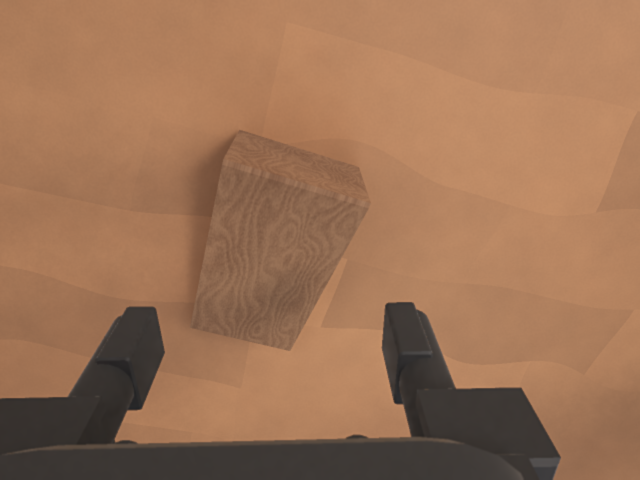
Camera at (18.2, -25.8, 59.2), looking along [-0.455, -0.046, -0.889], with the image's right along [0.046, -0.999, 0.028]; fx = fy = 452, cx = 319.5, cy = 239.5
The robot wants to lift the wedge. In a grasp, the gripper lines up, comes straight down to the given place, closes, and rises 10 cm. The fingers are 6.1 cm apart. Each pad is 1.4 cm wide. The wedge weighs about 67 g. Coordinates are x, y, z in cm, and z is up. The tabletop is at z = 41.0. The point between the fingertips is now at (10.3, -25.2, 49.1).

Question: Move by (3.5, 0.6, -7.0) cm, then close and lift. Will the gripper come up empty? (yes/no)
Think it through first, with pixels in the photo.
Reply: Open fingertips: (186, 136) and (348, 135)
Their height above the table: 1.1 cm
Way in: clear.
The fingers overlap it by 2.8 cm from their tips.
They meet a corner or a slope.
That's too steep for friction to hold.
Answer: yes
